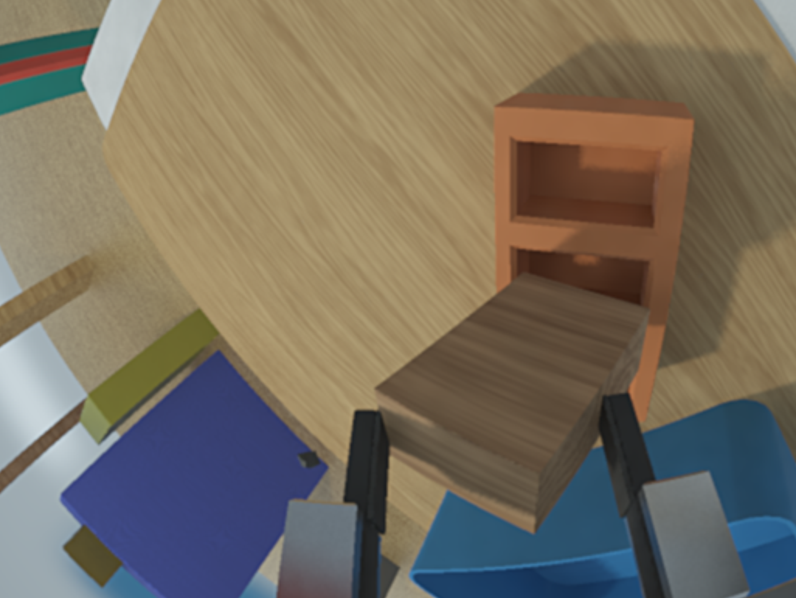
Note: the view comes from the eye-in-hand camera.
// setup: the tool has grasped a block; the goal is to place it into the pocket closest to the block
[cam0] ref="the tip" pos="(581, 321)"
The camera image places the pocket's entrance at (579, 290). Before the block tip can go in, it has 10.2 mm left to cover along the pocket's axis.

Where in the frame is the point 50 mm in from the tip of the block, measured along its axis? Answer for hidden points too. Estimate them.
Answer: (506, 406)

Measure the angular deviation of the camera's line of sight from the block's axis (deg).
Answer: 39.7°

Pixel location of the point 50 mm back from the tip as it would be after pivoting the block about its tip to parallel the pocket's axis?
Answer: (558, 421)

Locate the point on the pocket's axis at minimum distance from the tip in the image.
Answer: (575, 304)

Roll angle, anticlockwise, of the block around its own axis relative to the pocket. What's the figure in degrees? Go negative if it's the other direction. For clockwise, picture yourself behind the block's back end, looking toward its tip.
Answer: -0.8

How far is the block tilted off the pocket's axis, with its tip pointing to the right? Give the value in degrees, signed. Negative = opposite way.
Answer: 17.4

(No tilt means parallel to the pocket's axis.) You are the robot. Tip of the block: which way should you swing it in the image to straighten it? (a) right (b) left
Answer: b

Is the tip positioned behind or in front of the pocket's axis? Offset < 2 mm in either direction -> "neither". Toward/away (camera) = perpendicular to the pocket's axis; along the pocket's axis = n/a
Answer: Behind

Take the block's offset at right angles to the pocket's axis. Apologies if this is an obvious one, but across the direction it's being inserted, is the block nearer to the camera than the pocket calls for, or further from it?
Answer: further

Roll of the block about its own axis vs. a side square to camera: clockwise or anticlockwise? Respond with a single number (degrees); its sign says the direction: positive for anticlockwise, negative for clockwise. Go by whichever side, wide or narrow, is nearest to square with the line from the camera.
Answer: 27.9

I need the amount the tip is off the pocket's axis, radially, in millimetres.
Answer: 7.3 mm
